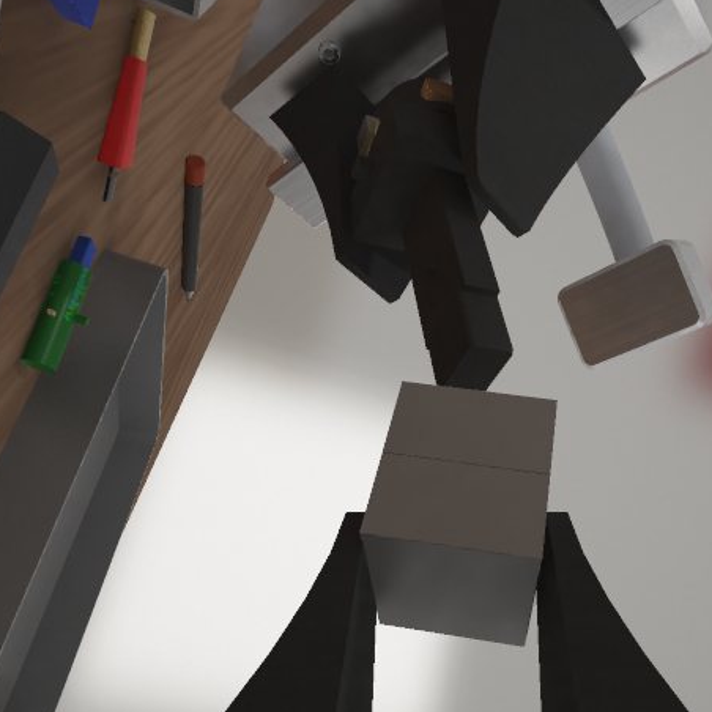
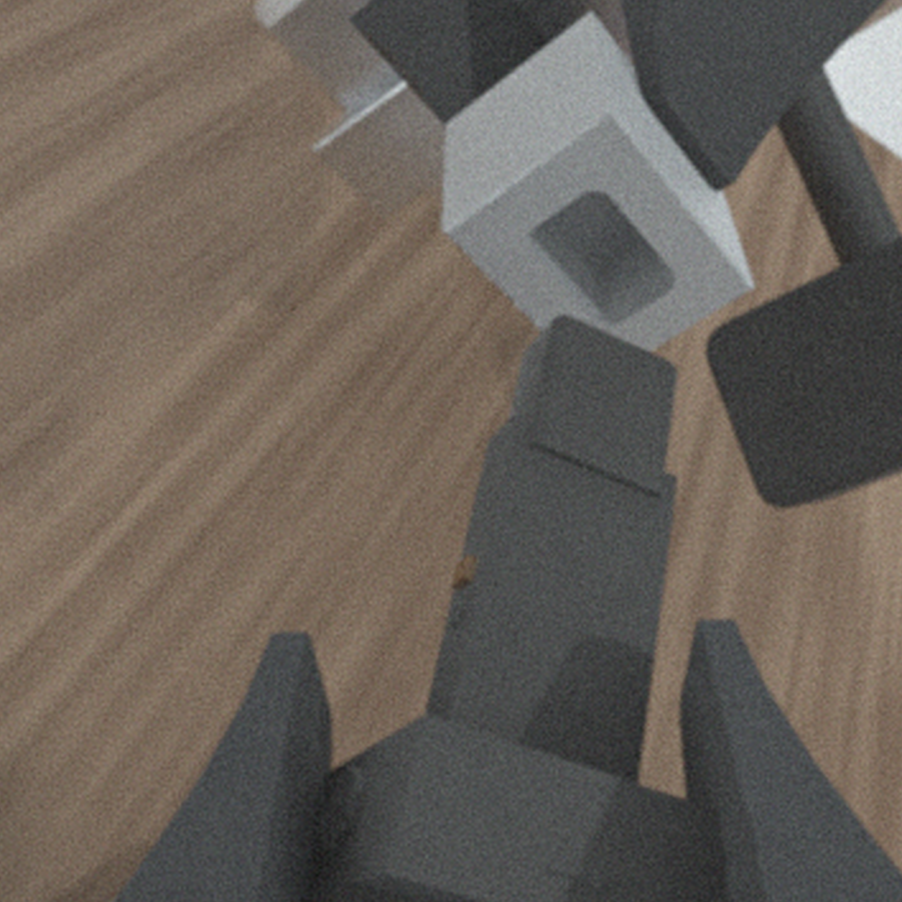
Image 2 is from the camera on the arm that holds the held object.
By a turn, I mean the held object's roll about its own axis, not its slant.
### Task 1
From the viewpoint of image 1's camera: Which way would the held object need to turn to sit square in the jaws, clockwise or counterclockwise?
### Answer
Clockwise
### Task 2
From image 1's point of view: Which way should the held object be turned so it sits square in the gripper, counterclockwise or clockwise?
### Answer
Clockwise
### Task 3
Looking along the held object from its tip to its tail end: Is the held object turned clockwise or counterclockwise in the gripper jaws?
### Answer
Counterclockwise
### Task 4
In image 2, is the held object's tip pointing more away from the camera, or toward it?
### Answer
Away
